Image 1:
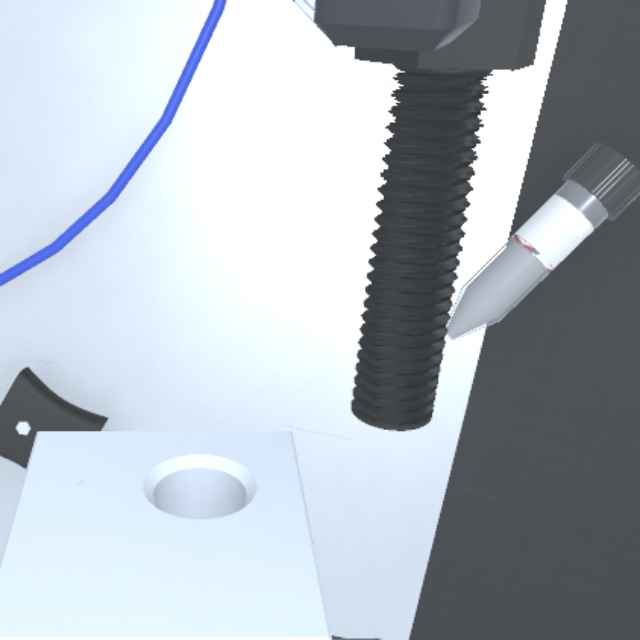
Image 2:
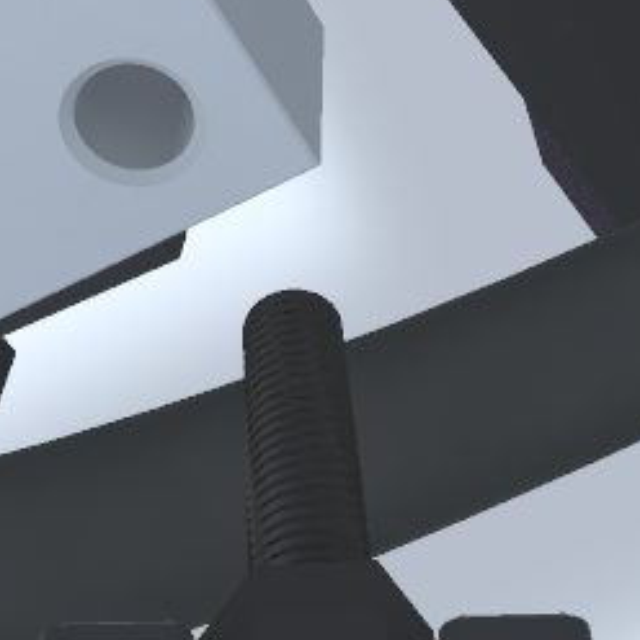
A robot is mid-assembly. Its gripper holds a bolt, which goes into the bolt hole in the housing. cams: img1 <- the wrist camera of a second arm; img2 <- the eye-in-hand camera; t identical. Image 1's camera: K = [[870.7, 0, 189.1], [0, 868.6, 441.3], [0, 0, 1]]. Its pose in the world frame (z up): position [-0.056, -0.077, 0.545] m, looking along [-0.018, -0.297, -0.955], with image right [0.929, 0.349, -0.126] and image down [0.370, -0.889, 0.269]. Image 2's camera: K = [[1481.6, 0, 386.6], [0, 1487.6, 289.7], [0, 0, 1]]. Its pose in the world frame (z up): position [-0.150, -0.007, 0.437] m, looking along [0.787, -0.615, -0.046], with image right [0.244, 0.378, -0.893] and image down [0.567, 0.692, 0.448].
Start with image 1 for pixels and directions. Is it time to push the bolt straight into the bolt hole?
No. Swing the bolt's back end 4° toward the viewer, pivoting on its tip. Move the bolt 22.2 mm to the left and 7.4 mm toward the viewer. Then push it straight in.
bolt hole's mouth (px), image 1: (199, 485)
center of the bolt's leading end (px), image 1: (390, 413)
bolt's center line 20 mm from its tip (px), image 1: (415, 251)
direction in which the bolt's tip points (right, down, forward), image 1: [-0.03, 0.88, 0.47]
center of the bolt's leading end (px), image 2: (292, 328)
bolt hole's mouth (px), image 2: (132, 124)
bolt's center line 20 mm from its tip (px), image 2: (302, 466)
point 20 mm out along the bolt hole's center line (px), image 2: (105, 243)
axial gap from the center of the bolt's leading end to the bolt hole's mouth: 7.6 mm
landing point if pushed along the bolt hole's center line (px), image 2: (294, 282)
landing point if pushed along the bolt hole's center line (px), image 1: (383, 466)
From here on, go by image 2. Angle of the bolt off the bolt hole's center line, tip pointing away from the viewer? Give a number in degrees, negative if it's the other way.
1
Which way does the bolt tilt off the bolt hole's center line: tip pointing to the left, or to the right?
left
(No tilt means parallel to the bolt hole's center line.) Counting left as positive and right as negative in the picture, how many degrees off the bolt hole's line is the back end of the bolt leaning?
-4°
